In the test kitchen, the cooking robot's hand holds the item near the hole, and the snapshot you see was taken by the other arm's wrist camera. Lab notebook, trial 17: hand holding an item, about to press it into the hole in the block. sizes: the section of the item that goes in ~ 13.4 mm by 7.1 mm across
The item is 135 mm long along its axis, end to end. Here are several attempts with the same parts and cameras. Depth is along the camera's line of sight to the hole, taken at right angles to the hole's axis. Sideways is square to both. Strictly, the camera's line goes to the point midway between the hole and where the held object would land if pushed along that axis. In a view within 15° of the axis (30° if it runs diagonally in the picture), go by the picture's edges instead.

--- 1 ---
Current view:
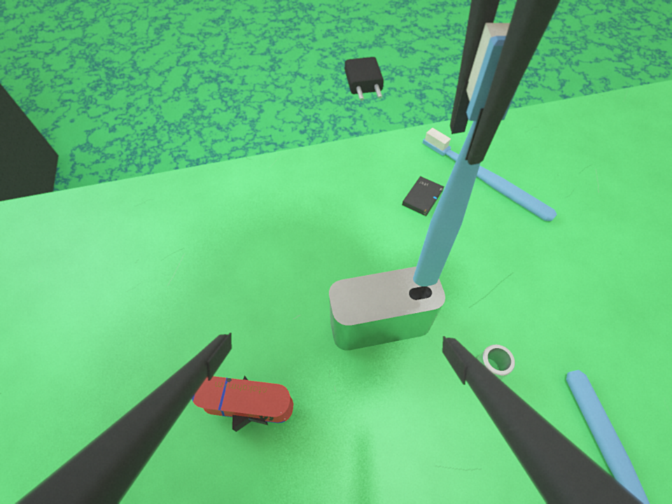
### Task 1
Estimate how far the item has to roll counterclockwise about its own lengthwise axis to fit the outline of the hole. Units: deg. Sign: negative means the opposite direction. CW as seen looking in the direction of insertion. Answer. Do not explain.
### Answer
10.7
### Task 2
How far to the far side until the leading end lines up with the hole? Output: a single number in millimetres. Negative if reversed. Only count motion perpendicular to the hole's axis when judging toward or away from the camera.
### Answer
11
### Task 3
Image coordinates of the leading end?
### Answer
[424, 282]
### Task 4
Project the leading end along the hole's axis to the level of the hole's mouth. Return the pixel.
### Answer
[414, 307]
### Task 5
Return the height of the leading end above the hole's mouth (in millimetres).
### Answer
32

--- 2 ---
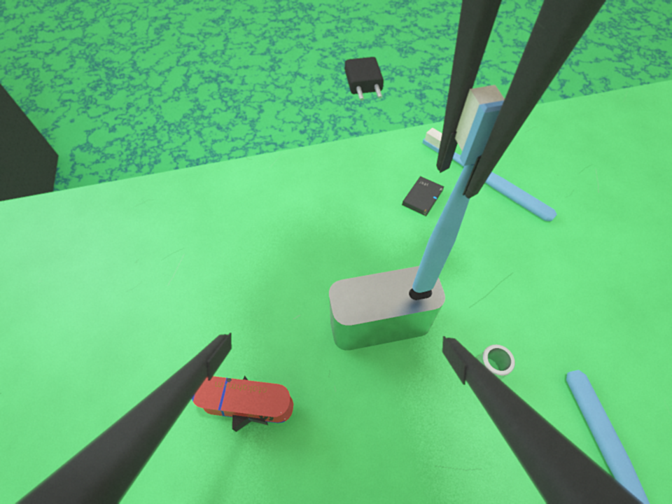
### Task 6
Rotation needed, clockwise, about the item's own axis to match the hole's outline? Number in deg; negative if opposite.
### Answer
2.2
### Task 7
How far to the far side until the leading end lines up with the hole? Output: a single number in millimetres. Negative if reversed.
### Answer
2
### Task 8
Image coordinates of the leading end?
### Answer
[422, 288]
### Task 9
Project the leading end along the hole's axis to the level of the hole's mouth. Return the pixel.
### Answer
[419, 295]
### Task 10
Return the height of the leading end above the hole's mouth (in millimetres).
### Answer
9

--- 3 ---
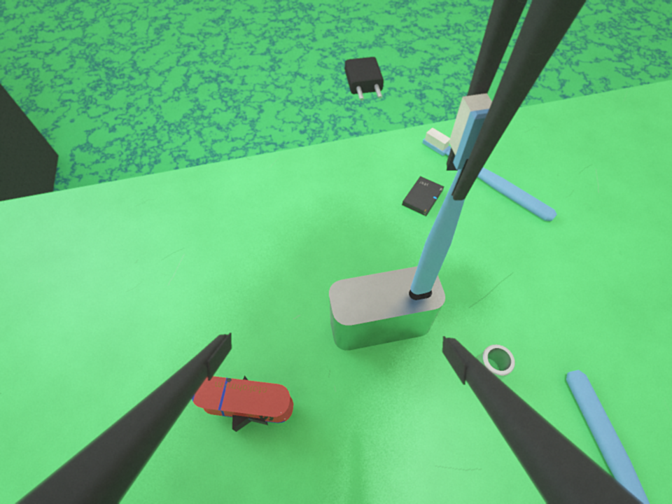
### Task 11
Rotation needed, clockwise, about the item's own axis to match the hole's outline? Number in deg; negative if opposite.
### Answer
0.0
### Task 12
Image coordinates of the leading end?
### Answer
[420, 290]
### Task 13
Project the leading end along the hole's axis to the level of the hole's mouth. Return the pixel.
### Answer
[419, 292]
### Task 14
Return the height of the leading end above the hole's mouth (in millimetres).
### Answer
3

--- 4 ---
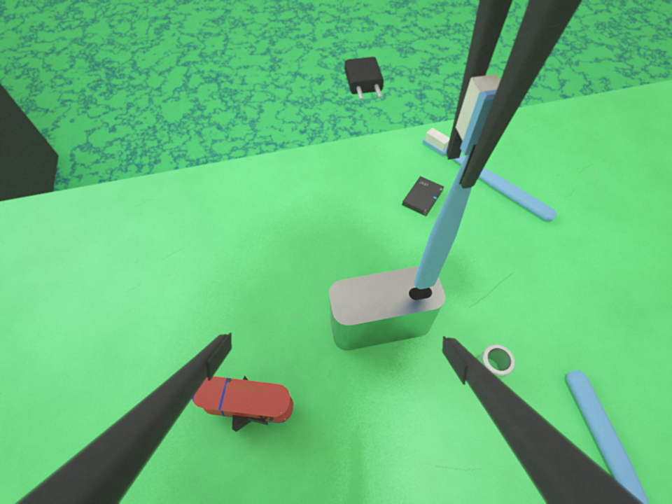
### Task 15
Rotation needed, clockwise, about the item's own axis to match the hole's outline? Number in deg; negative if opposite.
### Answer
0.0
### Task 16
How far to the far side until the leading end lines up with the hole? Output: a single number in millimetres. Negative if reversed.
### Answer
0
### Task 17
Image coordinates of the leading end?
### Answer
[423, 285]
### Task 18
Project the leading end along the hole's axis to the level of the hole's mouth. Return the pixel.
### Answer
[420, 293]
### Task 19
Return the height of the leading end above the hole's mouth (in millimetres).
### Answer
10

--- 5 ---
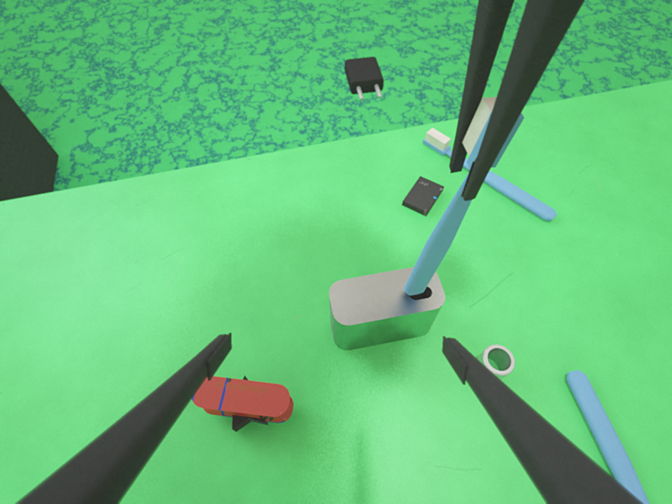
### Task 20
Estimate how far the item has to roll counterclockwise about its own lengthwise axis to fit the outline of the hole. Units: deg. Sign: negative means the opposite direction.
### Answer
-0.1
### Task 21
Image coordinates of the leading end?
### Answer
[412, 291]
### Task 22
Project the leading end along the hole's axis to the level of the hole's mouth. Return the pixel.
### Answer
[412, 292]
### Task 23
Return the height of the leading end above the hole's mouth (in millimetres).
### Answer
1

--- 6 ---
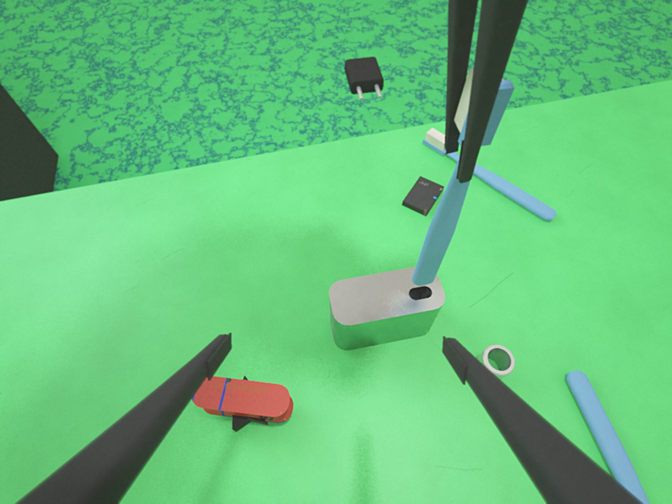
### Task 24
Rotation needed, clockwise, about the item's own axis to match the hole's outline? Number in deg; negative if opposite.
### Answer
-1.6
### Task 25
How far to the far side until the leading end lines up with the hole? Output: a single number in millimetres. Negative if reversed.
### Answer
0
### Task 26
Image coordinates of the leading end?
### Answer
[421, 282]
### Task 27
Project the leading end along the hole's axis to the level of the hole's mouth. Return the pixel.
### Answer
[418, 291]
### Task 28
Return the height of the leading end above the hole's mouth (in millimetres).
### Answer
13

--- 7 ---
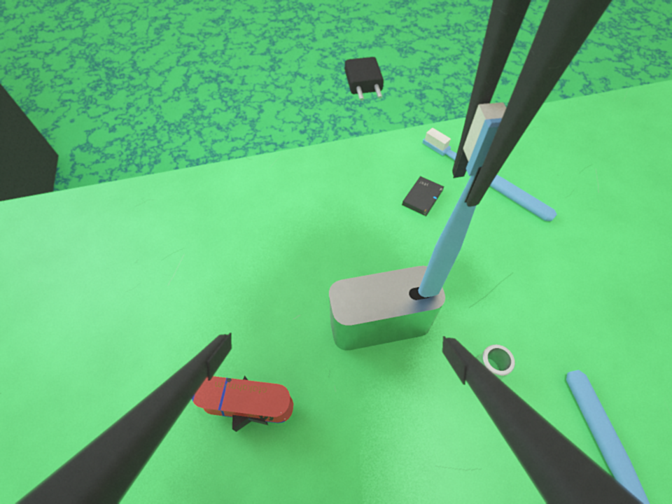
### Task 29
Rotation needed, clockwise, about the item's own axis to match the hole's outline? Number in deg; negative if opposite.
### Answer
-4.0
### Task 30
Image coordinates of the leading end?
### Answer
[427, 293]
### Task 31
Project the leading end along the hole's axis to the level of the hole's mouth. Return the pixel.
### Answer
[427, 293]
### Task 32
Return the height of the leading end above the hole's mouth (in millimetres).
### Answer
0

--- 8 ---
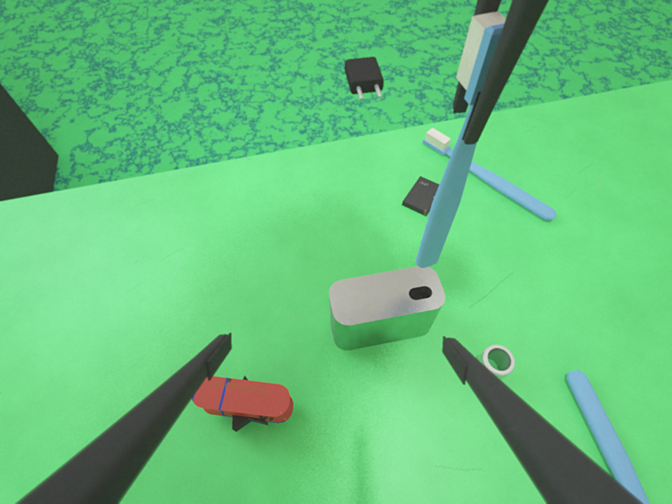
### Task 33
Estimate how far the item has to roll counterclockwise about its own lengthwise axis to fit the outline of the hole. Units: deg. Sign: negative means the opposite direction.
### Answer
-6.6
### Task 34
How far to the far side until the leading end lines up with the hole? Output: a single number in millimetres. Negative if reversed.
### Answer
-4
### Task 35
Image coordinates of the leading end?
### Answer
[425, 264]
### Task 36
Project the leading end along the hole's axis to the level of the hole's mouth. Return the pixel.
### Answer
[417, 285]
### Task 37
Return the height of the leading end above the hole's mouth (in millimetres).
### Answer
27
